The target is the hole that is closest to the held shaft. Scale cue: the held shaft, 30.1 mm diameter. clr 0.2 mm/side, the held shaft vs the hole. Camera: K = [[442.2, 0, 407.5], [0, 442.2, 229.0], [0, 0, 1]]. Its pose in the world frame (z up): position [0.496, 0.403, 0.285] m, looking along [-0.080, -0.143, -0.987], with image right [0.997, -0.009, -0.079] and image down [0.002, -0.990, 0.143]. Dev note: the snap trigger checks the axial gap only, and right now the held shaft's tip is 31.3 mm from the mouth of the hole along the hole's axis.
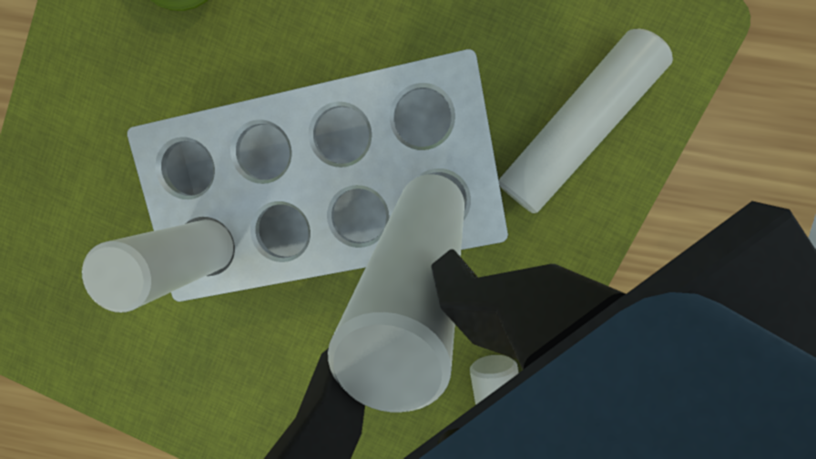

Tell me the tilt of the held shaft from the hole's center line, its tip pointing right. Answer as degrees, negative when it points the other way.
4

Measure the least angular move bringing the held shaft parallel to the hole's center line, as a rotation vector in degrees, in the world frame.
[-15, 4, 0]
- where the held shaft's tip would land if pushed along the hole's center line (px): (433, 199)
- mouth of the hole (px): (438, 200)
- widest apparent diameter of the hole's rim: 57 px
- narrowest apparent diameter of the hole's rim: 56 px

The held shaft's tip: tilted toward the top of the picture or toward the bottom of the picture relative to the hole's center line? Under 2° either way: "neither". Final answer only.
up

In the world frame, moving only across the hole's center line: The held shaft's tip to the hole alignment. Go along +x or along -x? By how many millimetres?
3 mm +x

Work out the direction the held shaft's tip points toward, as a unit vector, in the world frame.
[0.07, 0.27, -0.96]
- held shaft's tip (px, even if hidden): (432, 204)
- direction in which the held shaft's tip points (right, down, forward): [0.14, -0.40, 0.90]
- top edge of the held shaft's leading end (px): (431, 177)
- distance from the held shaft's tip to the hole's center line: 3 mm
